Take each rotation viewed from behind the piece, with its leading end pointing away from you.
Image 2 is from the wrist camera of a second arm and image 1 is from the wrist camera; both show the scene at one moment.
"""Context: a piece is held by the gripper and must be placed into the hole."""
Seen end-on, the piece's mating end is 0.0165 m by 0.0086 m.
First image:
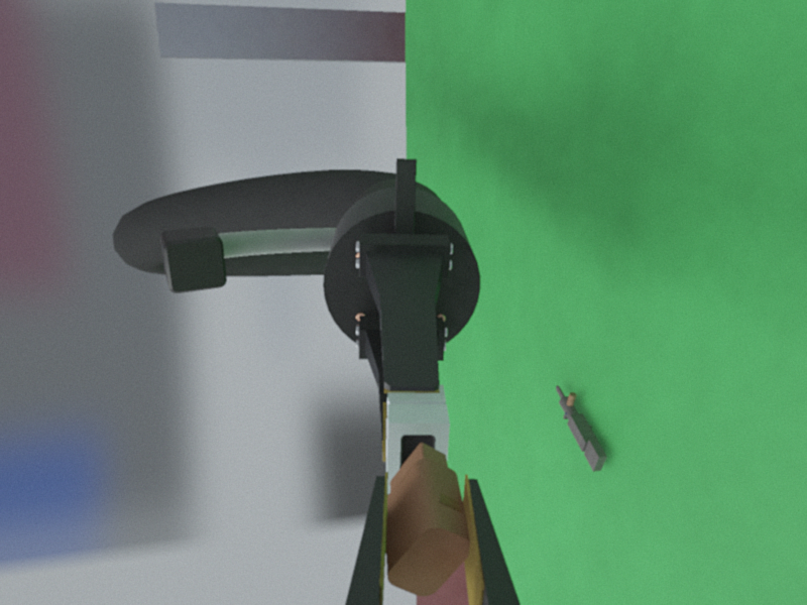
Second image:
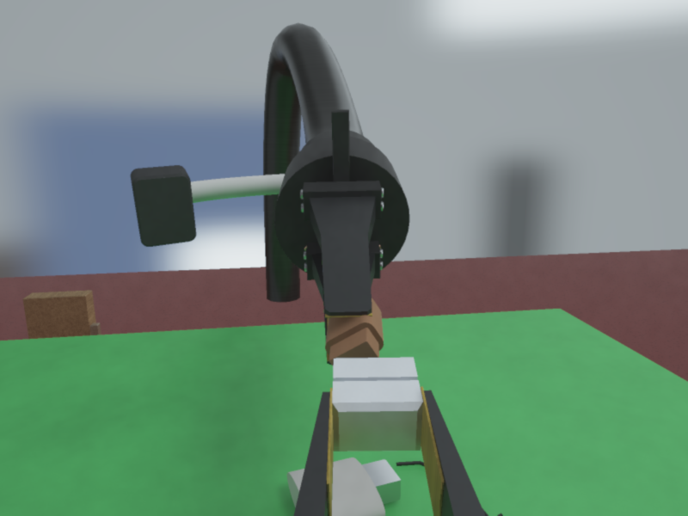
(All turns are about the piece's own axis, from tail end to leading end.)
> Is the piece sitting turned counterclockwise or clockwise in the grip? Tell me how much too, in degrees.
clockwise, 32 degrees
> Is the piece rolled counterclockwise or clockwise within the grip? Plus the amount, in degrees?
clockwise, 32 degrees
